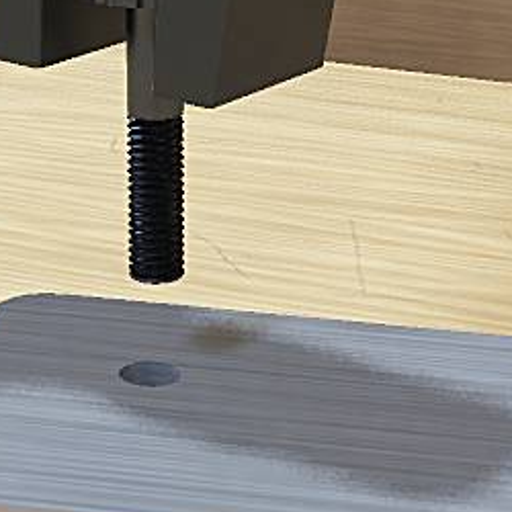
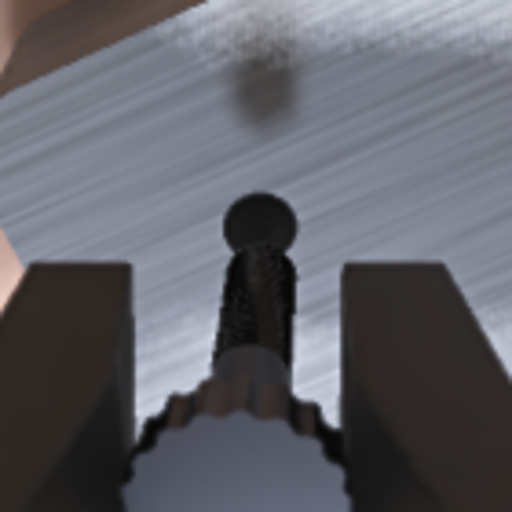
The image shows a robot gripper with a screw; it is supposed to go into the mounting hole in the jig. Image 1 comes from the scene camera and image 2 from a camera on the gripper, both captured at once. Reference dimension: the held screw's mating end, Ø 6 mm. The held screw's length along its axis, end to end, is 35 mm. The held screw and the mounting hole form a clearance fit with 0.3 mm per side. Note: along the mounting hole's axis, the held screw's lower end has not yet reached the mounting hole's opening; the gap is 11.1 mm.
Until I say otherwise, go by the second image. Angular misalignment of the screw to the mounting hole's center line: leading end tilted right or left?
right
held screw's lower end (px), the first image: (156,275)
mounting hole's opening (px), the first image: (149,374)
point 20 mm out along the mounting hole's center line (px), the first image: (156,196)
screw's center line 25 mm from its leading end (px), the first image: (154,42)
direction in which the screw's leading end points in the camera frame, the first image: [0.00, 0.94, 0.34]
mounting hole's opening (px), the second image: (260,227)
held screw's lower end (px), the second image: (261,275)
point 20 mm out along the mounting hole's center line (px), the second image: (262,333)
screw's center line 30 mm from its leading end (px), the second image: (240,477)
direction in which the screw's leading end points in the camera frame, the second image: [0.05, -0.25, 0.97]
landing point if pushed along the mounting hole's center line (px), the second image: (260,221)
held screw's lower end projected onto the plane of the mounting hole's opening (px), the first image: (153,372)
